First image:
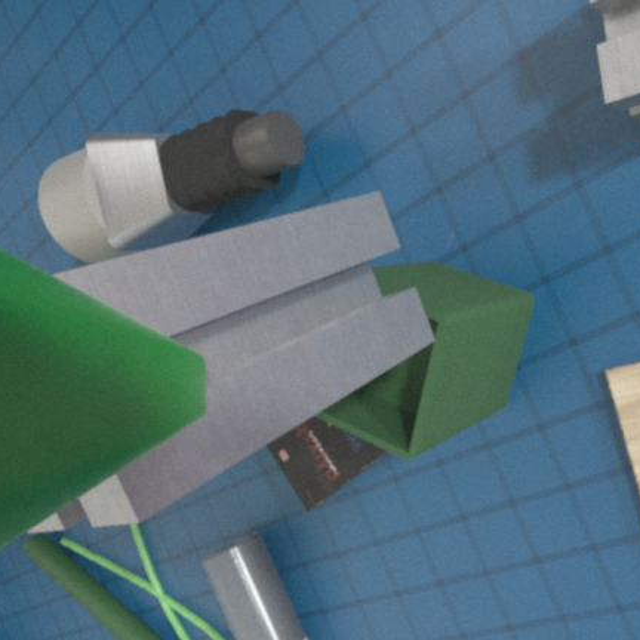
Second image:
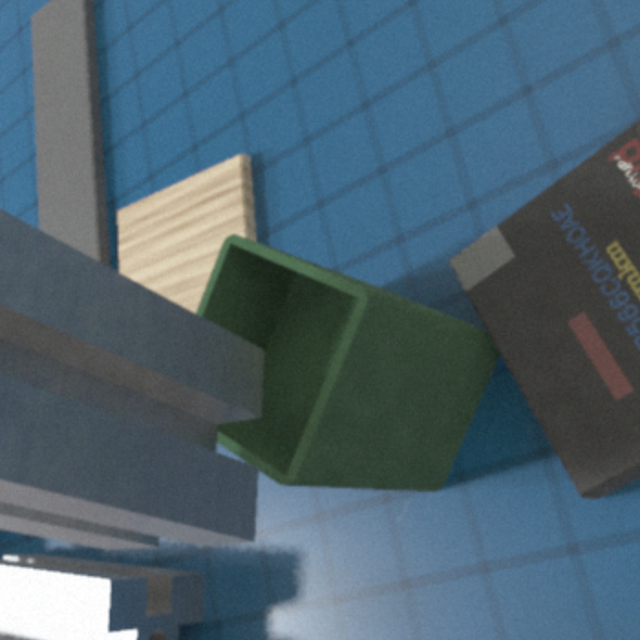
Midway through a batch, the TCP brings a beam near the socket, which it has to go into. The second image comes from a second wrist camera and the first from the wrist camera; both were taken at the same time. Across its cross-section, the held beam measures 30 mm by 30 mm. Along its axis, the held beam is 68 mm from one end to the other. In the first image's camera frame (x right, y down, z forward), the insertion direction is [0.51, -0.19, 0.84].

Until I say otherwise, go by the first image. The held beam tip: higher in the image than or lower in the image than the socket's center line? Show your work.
Tip at [351, 287], socket at [365, 365]
Gap along the axis ≈ 9.0 mm
Pushed straight in, it lands at [376, 283]
Its miss has a component of 77.2 px toward the top of the picture
Scale that way ≈ 4.6 px/mm
Offset = 77.2 / 4.6 = 16.8 mm
Answer: Higher
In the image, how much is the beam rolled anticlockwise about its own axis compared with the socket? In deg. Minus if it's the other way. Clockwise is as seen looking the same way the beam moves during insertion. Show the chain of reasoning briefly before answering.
Across its tip, its midline runs from [323, 216] to [378, 355]
Matched to the socket, that would run from [357, 214] to [346, 352]
So it's rolled about 32° anticlockwise
Answer: 32
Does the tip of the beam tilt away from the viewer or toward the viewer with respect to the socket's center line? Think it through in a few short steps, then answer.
If it were straight, the beam would be seen about 37° from end-on
It's seen about 41° from end-on
Its back end leans 41 - 37 = 4° away from the viewer, so its tip points toward the viewer
Answer: Toward
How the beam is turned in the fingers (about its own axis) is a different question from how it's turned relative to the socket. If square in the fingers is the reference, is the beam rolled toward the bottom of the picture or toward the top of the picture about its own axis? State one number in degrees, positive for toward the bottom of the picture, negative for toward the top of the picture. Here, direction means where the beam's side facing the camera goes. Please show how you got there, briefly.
Across its tip, its midline runs from [323, 216] to [378, 355]
Square in the fingers, that would run from [333, 213] to [368, 356]
So it's rolled about 10° toward the top of the picture
Answer: -10
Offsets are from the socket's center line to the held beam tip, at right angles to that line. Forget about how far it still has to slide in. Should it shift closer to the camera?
No
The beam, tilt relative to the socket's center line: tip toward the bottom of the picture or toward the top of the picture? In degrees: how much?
9° up
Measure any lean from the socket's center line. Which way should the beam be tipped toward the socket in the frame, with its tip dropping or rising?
dropping
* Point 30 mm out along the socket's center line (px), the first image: [272, 393]
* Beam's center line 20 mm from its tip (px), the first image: [284, 315]
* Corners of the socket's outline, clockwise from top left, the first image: [323, 279], [438, 321], [408, 453], [302, 402]
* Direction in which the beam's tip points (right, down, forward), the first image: [0.52, -0.35, 0.78]
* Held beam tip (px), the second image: [184, 452]
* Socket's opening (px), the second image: [256, 352]
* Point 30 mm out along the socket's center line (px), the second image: [121, 323]
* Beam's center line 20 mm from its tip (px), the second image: [96, 421]
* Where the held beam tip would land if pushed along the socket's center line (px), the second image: [222, 455]
